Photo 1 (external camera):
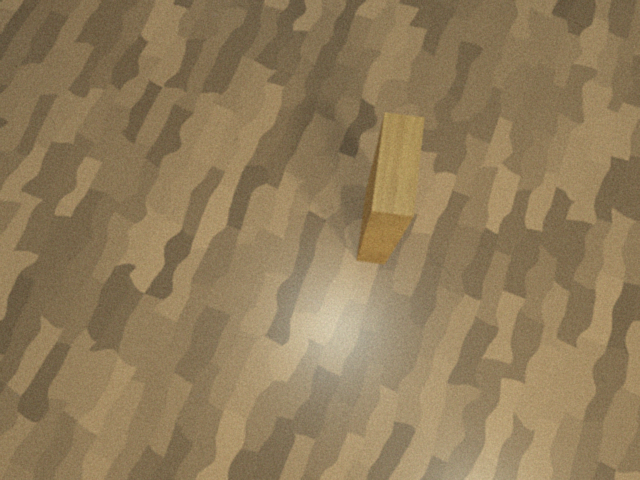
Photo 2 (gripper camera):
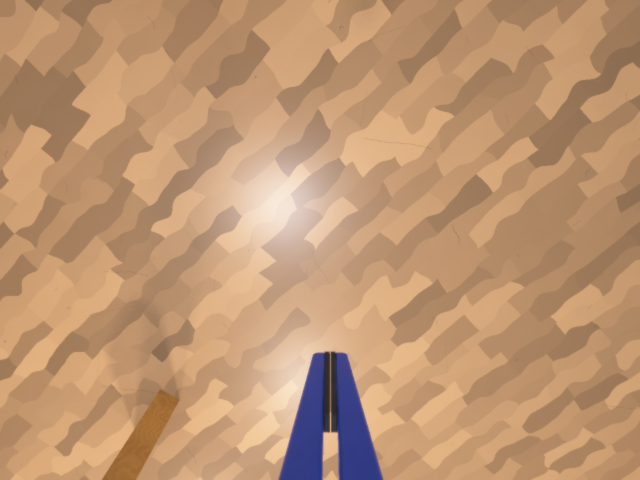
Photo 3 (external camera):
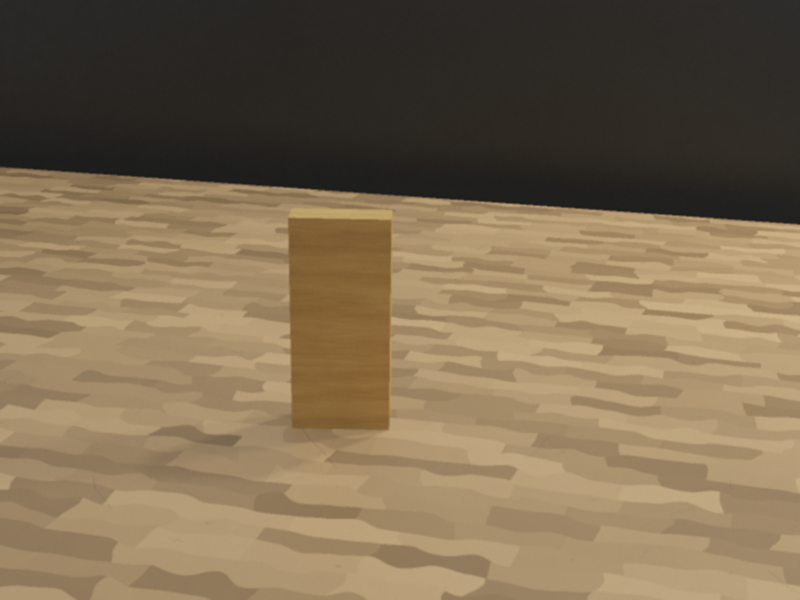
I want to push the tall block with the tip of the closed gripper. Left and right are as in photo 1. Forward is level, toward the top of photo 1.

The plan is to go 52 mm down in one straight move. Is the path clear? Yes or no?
Yes
